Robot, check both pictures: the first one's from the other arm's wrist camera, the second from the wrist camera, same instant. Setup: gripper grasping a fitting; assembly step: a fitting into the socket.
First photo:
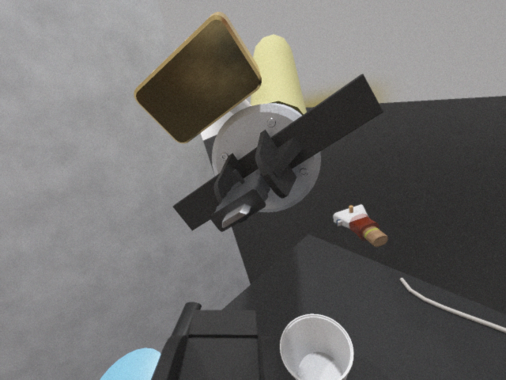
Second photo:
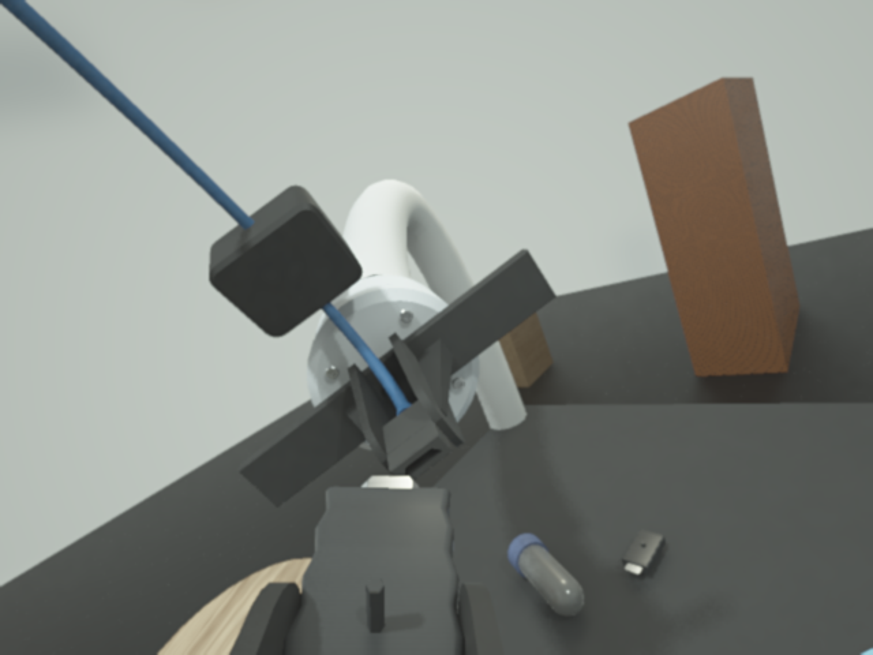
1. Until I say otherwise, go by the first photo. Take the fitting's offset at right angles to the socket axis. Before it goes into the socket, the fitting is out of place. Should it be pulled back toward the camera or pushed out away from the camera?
Pushed out
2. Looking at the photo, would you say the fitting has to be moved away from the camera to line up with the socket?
Yes
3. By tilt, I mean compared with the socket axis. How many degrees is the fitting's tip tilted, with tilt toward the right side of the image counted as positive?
-11°
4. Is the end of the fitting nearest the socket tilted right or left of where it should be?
left
